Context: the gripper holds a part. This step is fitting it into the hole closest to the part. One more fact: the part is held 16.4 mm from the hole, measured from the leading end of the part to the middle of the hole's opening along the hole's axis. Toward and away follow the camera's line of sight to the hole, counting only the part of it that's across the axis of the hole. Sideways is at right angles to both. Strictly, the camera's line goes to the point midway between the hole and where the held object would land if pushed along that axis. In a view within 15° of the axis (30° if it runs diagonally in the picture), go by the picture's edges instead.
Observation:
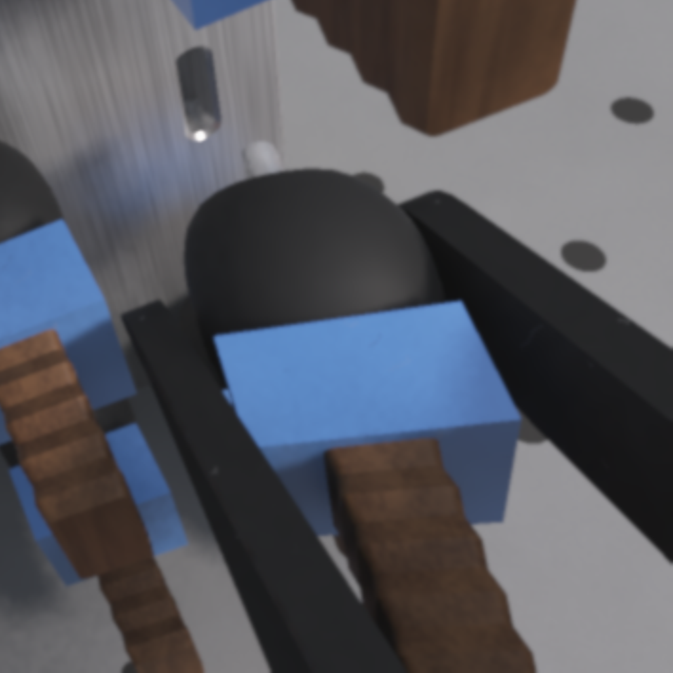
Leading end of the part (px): [263, 184]
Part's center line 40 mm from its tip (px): [407, 553]
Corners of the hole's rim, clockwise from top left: [177, 58], [206, 46], [218, 129], [191, 139]
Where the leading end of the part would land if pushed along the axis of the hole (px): [192, 88]
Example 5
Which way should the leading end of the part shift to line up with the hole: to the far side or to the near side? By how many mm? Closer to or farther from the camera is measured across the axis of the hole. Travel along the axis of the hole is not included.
Far side, 2.1 mm
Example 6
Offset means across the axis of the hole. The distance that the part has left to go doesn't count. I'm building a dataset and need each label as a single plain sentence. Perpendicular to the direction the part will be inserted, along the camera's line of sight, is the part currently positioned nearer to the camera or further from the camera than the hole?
It is positioned nearer to the camera.
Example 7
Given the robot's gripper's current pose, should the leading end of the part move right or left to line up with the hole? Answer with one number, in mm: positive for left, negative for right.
-0.1
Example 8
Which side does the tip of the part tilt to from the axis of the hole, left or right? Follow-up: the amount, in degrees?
Right, 13°
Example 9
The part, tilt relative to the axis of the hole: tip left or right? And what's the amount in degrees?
Right, 13°
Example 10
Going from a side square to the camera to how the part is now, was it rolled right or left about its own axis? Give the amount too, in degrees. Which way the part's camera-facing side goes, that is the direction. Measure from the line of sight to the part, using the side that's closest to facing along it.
Right, 6°
